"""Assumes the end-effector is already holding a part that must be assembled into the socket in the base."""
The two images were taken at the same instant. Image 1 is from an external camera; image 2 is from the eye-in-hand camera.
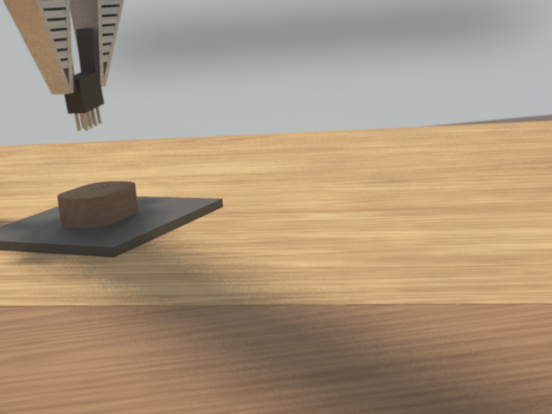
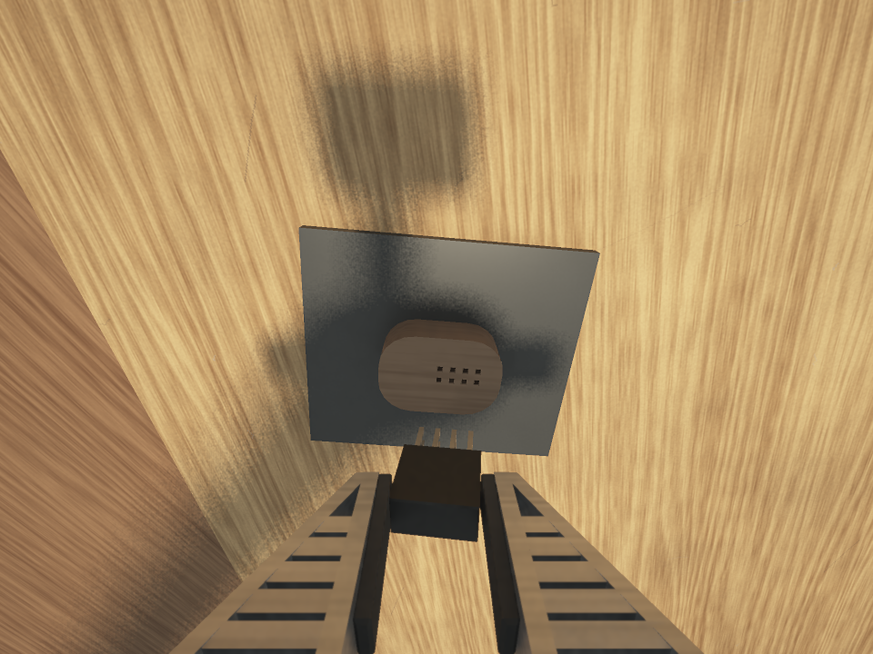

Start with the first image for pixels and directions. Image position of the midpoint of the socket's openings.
(102, 186)
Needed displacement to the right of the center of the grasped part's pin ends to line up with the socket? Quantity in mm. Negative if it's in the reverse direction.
2.3
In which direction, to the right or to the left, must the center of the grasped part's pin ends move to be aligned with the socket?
right
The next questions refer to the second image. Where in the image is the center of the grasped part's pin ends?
(446, 437)
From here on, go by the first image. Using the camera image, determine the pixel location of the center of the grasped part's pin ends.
(89, 126)
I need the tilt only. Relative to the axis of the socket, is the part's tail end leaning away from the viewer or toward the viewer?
toward
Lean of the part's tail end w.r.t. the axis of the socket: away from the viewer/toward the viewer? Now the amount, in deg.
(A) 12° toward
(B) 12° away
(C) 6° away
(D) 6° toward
D
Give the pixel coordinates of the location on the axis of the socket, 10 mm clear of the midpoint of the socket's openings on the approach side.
(99, 163)
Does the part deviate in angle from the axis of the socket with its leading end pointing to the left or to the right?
right
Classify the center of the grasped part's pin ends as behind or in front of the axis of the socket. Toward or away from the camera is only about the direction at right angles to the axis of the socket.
in front
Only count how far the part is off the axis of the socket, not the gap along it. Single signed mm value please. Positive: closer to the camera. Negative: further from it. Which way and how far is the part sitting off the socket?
3.3
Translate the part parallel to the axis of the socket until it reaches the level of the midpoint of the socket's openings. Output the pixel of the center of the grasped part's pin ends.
(97, 188)
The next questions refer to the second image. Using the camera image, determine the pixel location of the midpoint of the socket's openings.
(458, 376)
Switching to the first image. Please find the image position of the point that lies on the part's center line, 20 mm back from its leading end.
(80, 78)
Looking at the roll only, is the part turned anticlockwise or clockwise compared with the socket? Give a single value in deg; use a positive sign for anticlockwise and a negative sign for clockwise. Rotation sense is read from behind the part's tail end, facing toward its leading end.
5
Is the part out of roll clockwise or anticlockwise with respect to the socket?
anticlockwise
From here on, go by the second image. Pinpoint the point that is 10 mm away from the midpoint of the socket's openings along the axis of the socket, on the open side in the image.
(460, 396)
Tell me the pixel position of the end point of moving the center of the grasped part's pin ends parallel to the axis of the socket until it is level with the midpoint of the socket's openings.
(444, 375)
